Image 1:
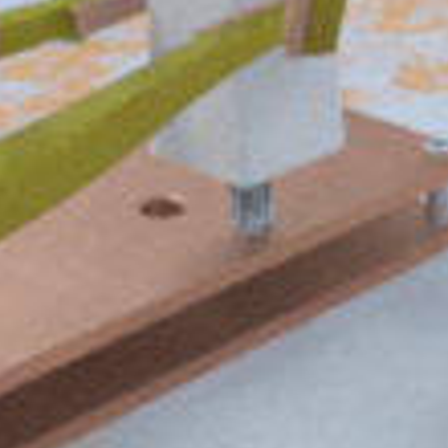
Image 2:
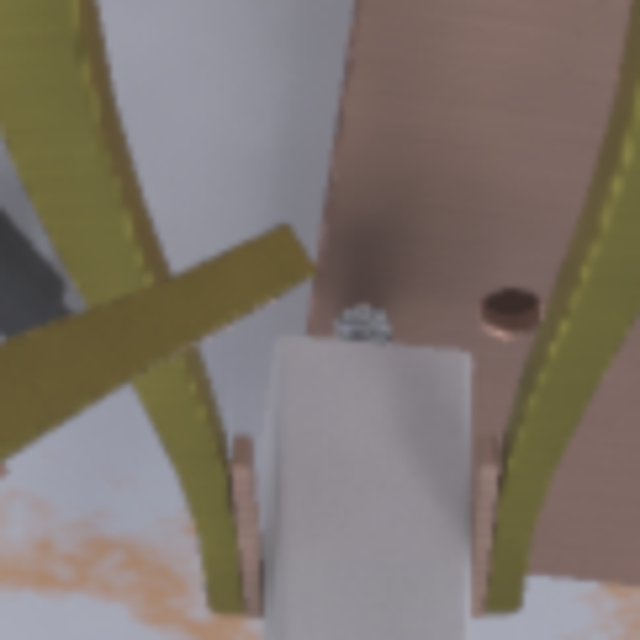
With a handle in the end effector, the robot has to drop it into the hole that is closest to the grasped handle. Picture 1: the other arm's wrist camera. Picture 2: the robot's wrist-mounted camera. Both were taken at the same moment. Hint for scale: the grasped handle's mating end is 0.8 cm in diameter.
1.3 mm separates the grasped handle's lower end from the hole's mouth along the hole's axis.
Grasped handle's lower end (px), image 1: (251, 225)
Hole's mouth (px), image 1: (162, 206)
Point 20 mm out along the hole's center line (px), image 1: (156, 112)
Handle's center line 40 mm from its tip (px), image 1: (240, 21)
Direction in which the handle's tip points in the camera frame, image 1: [0.08, 0.92, 0.39]
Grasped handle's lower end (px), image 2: (362, 325)
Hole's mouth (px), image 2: (511, 313)
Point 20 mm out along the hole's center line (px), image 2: (515, 419)
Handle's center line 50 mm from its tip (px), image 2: (362, 618)
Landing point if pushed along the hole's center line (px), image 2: (363, 318)
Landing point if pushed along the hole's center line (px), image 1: (252, 231)

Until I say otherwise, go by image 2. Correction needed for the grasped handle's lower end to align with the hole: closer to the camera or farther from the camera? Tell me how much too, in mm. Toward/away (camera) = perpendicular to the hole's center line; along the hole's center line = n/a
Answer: Closer, 1 mm

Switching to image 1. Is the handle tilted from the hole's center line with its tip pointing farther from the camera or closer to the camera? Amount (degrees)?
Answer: Closer, 1°
